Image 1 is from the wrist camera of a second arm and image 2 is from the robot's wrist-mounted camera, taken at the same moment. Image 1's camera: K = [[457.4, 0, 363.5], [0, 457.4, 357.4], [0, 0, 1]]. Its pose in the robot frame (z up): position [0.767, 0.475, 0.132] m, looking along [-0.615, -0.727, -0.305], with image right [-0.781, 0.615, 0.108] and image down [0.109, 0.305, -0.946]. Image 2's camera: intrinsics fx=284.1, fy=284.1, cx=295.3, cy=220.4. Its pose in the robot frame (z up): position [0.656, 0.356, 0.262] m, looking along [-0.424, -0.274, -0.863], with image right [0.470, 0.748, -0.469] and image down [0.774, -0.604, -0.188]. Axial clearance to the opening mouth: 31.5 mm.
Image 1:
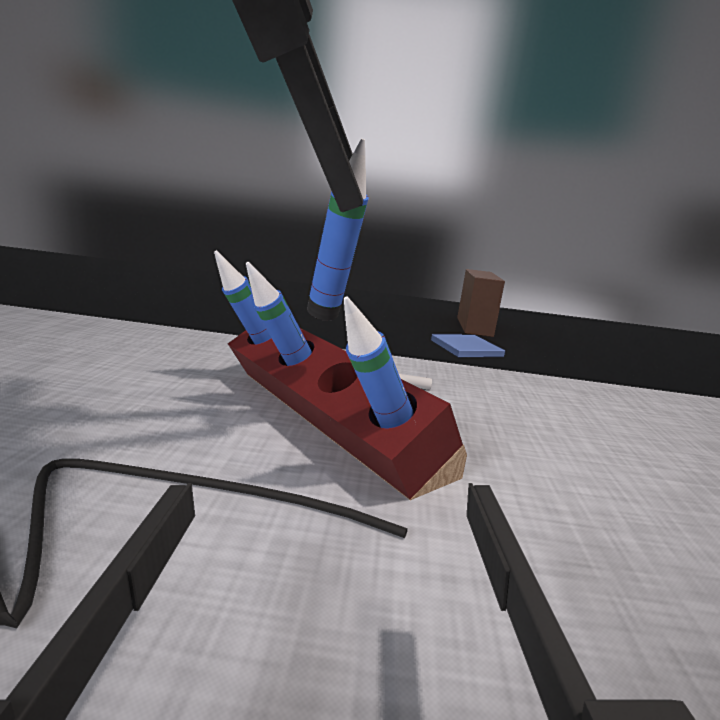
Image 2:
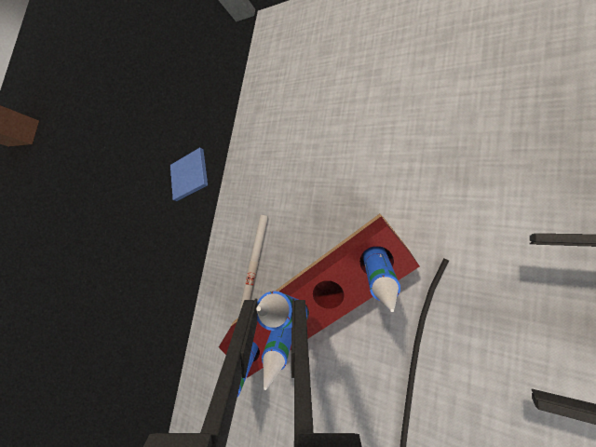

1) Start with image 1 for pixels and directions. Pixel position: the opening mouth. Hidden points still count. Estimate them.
(338, 377)

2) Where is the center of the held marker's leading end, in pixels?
(322, 312)

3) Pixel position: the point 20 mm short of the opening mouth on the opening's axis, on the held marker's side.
(325, 351)

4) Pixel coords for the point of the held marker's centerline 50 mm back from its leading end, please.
(341, 230)

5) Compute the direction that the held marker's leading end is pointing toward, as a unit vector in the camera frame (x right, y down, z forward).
[-0.25, 0.79, 0.57]

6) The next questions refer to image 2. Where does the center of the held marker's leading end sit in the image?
(296, 312)

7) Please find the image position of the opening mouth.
(328, 294)

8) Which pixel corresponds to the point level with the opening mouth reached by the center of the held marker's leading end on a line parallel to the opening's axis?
(302, 291)

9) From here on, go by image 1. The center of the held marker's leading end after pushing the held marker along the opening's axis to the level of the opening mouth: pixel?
(341, 353)

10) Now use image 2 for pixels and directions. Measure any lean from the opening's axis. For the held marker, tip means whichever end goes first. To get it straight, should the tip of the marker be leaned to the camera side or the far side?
Lean it 33° to the camera side.

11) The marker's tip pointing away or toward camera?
away

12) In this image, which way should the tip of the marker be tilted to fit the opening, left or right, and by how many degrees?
Left, 7 degrees
